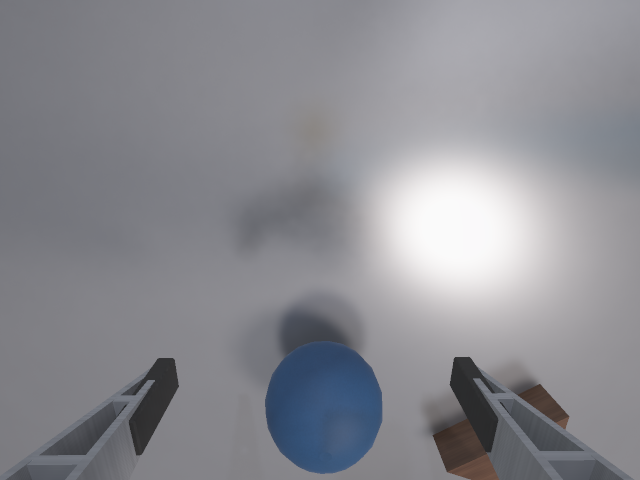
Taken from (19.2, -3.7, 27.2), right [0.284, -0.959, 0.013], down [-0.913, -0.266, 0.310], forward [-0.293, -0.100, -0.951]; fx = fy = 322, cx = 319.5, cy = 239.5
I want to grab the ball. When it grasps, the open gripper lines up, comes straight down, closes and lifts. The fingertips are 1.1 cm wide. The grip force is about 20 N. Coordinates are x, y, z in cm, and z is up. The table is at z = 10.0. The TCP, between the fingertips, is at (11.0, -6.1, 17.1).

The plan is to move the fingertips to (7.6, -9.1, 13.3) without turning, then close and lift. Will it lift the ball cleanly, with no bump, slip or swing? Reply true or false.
true
